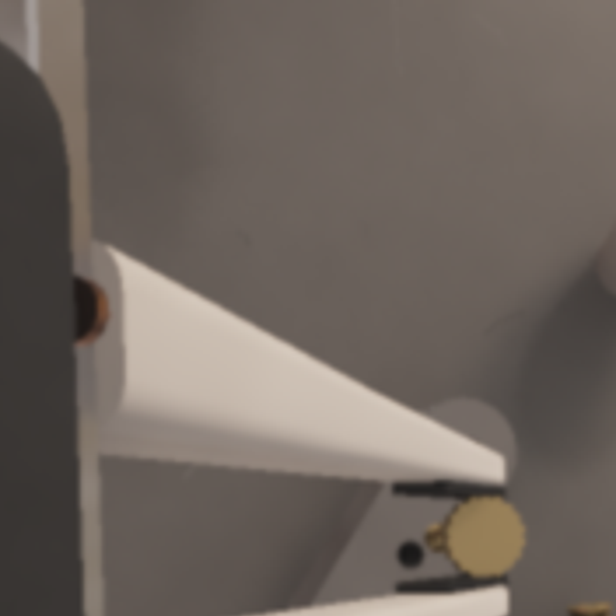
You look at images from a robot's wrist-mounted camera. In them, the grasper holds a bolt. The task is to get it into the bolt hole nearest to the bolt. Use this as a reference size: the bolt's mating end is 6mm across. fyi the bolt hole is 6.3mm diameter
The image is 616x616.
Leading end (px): [437, 538]
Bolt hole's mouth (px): [410, 555]
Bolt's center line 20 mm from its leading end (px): [467, 537]
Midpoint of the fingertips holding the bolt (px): [482, 536]
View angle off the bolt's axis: 15.8 degrees

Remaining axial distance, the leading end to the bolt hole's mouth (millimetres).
Hard to tell from nearly end-on: probably 11 to 36 mm. A look from the side would help.
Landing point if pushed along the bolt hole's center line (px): [408, 539]

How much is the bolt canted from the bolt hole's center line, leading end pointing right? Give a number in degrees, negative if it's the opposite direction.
0.0

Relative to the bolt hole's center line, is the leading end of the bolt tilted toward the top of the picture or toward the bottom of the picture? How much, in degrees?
0.3 degrees down

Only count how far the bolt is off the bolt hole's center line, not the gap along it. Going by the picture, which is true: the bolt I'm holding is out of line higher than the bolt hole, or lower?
higher

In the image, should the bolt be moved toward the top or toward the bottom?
Bottom
